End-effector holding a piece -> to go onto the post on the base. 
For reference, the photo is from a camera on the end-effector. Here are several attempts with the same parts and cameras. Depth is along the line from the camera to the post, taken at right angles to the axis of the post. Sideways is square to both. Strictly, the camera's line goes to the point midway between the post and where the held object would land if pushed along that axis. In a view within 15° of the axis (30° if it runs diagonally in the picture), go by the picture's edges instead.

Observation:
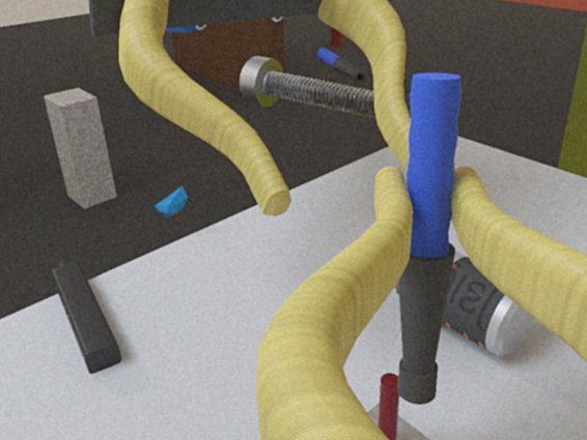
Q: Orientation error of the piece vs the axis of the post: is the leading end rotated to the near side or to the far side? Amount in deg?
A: 9° to the near side
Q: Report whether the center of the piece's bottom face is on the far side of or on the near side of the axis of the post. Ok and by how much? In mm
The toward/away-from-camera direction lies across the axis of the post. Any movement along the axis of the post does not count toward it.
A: 4.2 mm to the near side
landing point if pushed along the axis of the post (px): [416, 395]
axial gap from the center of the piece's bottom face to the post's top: 1.2 mm

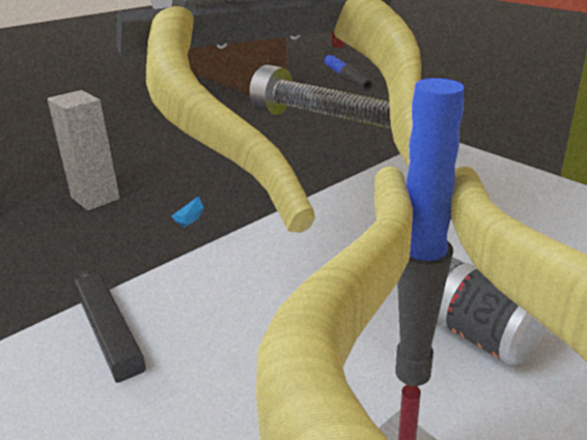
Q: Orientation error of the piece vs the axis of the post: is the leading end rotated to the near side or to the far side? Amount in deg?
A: 0°
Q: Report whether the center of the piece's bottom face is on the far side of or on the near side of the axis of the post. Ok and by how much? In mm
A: 0.0 mm
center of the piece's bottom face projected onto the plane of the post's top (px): [411, 391]
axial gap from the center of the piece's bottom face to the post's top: 7.6 mm

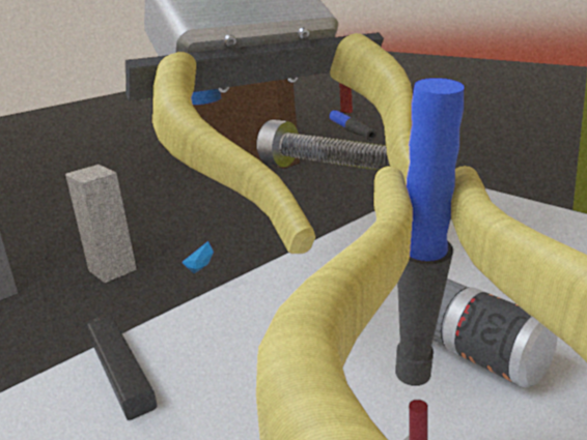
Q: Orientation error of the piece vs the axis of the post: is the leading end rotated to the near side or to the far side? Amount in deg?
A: 6° to the far side
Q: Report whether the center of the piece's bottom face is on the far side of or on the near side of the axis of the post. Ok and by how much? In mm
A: 0.6 mm to the far side
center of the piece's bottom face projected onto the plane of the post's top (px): [413, 404]
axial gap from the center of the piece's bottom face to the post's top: 11.6 mm

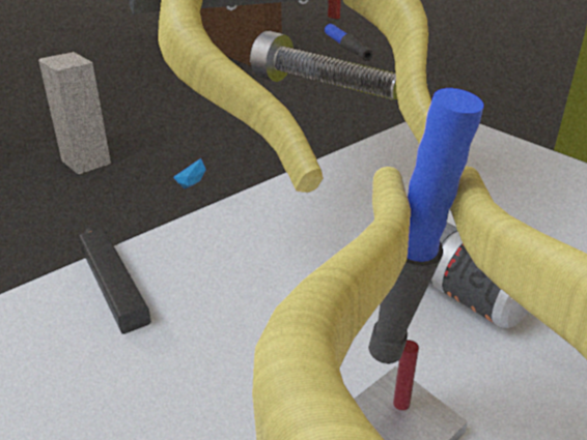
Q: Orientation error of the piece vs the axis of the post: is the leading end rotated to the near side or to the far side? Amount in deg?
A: 5° to the far side
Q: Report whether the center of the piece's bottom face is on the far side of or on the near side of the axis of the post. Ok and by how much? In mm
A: 4.9 mm to the near side
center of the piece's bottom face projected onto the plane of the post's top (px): [384, 353]
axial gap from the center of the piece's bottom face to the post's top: 1.6 mm

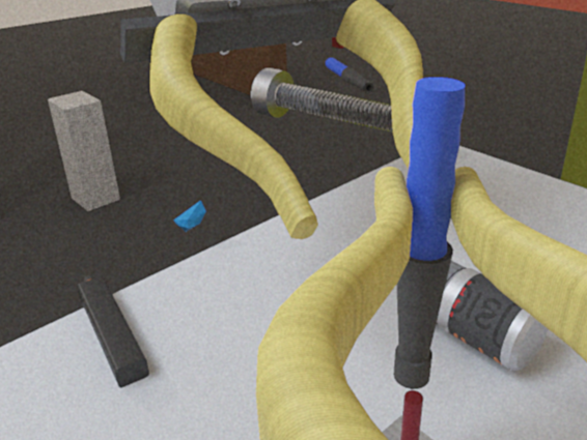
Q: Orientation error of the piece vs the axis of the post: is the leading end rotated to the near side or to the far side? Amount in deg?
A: 2° to the near side
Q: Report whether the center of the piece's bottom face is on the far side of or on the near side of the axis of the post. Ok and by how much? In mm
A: 1.7 mm to the near side
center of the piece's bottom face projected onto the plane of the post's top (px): [409, 401]
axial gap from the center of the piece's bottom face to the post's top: 10.4 mm

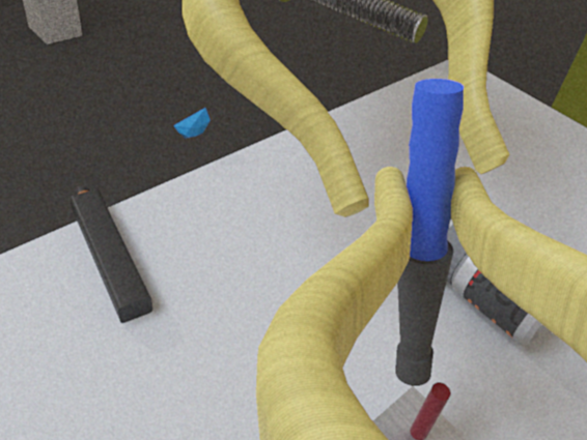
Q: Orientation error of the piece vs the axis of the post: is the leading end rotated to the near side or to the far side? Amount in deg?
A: 8° to the near side
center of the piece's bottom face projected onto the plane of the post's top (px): [410, 379]
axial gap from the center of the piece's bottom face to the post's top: 3.8 mm

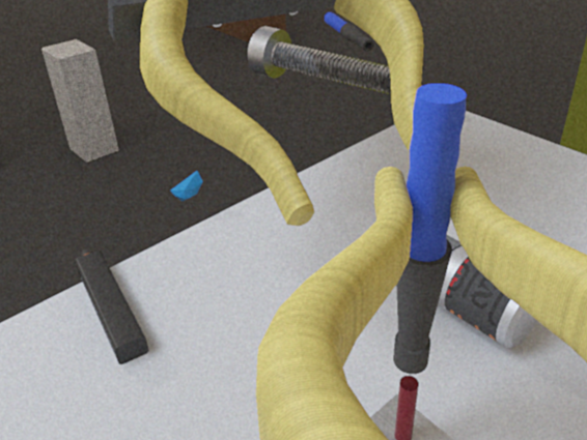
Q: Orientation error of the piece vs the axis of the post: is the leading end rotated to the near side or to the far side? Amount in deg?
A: 0°
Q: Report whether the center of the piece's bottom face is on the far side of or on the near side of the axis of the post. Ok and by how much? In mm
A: 2.4 mm to the far side
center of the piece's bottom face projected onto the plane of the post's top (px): [408, 376]
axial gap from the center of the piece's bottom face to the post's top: 7.4 mm

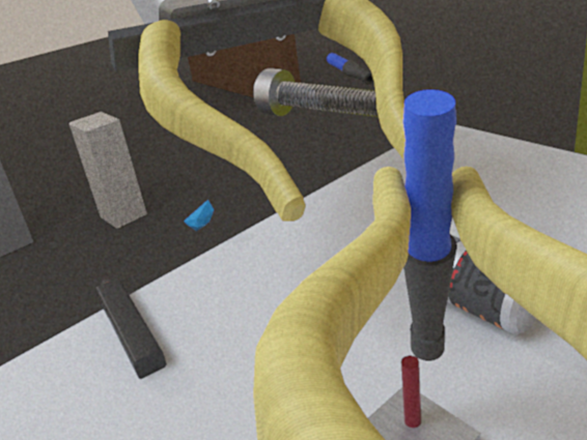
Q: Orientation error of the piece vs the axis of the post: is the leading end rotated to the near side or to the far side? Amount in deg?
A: 10° to the far side
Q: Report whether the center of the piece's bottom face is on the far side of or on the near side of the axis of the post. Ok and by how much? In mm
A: 0.7 mm to the far side
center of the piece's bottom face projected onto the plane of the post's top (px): [427, 360]
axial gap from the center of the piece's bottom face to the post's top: 5.7 mm
